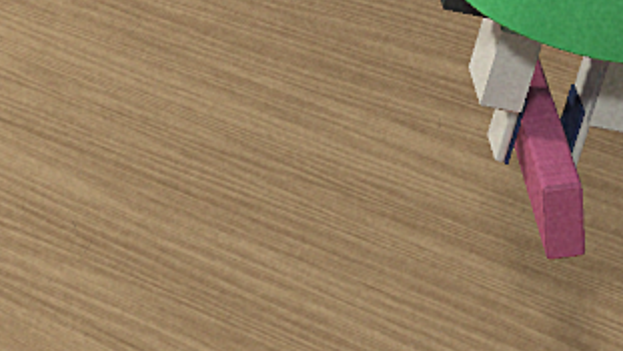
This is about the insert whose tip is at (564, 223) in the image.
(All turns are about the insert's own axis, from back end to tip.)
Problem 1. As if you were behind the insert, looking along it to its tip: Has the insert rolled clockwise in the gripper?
Yes
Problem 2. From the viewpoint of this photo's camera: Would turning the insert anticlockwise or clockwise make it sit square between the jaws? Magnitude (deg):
Clockwise, 20.1°
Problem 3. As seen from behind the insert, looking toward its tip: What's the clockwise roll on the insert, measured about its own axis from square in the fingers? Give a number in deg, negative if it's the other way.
20.1
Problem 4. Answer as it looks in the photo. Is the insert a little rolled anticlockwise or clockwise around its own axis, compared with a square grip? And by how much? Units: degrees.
Anticlockwise, 20.1°
